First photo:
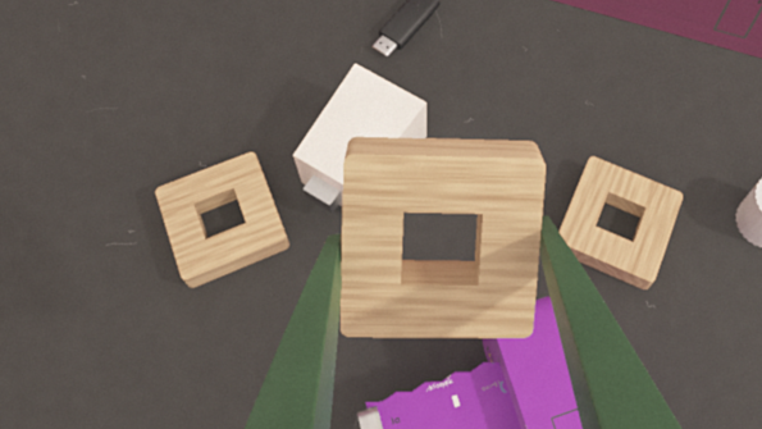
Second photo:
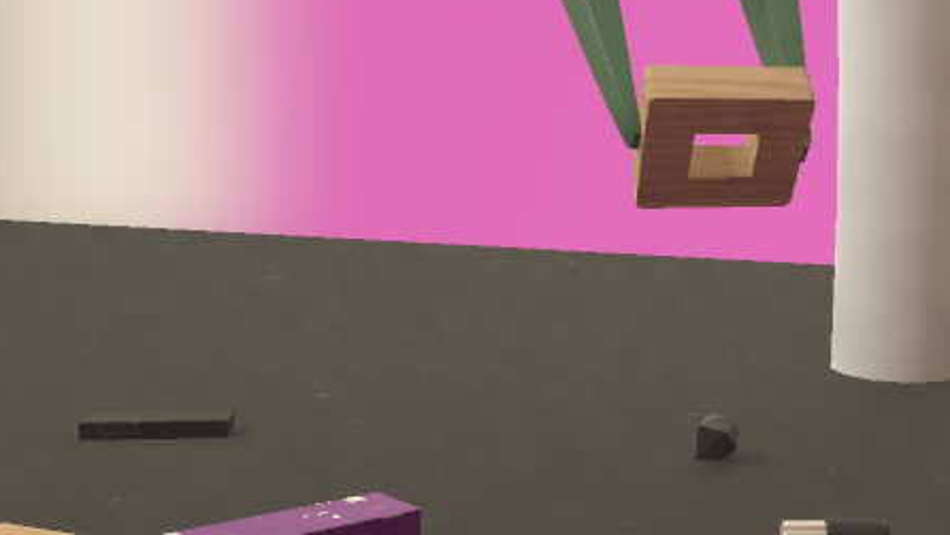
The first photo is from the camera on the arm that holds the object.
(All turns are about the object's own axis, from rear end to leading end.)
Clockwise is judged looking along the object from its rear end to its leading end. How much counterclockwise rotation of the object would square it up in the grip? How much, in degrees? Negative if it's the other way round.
7
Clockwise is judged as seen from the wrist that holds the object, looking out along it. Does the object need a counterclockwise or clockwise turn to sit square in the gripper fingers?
counterclockwise
